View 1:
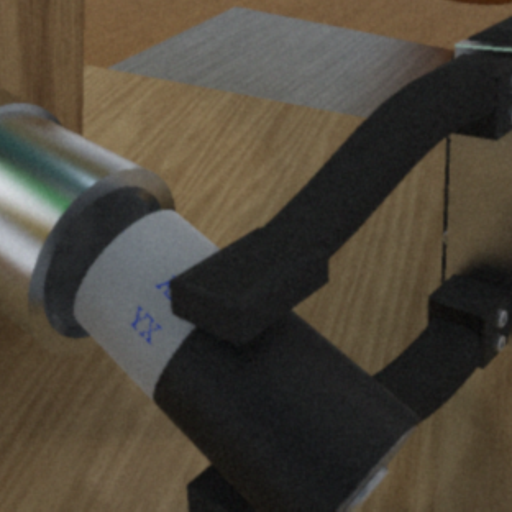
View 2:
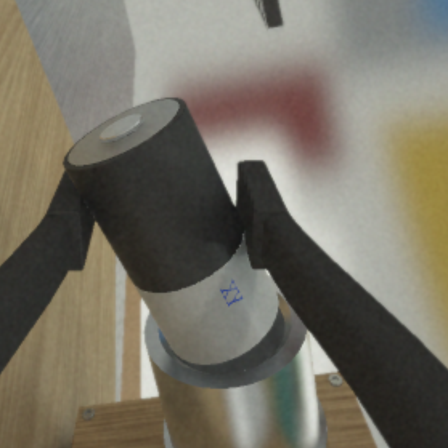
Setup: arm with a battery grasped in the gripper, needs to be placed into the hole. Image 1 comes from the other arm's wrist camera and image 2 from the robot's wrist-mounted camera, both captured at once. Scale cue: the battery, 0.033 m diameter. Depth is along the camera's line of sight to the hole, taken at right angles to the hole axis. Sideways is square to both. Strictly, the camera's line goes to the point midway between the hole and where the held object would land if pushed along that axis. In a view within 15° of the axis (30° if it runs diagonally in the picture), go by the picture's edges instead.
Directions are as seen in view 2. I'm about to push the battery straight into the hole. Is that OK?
Not yet. Tilt the battery's back end 14° right, pivoting on its tip. Shift the battery 3 mm farther from the camera. Then slide it straight in.
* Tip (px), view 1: (128, 267)
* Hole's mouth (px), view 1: (107, 263)
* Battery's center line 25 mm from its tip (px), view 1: (211, 346)
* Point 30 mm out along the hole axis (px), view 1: (212, 332)
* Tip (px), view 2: (221, 314)
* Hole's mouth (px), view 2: (223, 319)
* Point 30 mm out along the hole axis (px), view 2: (206, 231)
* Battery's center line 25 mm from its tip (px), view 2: (184, 245)
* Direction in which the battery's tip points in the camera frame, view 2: [0.43, 0.85, 0.31]
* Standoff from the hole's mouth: 4 mm
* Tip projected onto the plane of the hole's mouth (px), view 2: (223, 326)
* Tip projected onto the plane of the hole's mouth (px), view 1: (115, 259)
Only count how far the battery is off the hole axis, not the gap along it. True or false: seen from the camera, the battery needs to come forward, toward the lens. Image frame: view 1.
True
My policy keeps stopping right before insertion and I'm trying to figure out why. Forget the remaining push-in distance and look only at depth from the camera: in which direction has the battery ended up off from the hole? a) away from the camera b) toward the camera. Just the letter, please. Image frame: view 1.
a
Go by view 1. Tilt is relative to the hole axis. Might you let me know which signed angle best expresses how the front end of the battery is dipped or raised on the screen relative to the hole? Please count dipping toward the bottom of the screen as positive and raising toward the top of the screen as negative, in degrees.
-10°
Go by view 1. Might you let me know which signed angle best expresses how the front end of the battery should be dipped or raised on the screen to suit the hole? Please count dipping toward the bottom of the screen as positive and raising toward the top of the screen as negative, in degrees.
+10°
